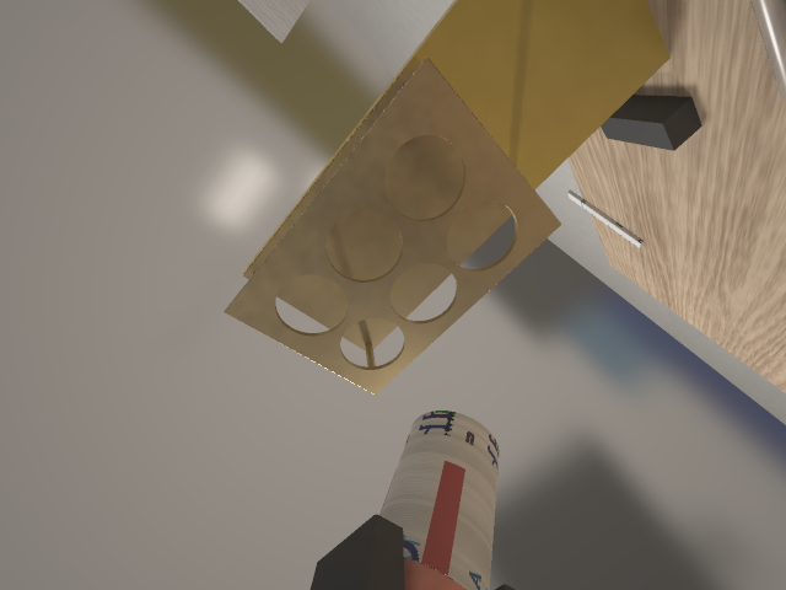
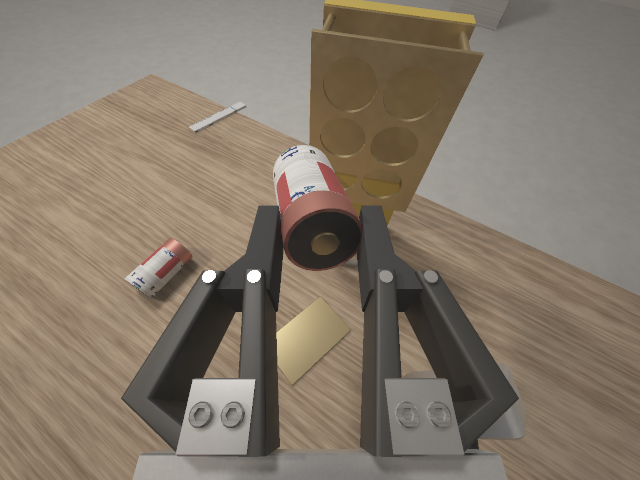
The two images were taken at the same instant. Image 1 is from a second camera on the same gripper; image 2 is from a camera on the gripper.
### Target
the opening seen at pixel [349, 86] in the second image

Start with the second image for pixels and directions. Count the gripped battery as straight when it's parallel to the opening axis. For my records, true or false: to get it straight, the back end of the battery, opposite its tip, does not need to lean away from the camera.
False

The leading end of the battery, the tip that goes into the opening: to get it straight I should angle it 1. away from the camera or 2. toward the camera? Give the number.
2

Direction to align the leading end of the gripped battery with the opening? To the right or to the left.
Right

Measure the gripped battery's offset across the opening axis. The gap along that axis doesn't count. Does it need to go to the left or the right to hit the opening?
right

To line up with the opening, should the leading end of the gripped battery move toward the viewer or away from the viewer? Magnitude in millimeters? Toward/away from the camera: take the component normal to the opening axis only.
Toward, 20 mm

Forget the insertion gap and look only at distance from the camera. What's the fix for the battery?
Move it toward the camera.

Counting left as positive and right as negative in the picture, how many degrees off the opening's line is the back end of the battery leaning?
-18°

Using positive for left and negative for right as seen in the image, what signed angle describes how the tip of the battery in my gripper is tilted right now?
18°
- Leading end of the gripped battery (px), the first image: (453, 443)
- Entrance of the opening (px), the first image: (373, 345)
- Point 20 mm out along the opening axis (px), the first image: (376, 371)
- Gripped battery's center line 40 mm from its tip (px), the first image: (427, 562)
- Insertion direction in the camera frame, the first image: [-0.15, -0.49, 0.86]
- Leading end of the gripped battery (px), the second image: (302, 173)
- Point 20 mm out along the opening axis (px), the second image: (345, 104)
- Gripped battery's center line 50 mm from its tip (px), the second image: (319, 226)
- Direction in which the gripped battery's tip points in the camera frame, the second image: [-0.20, -0.64, 0.74]
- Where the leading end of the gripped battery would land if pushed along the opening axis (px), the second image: (323, 108)
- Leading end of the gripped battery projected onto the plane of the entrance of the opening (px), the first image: (416, 338)
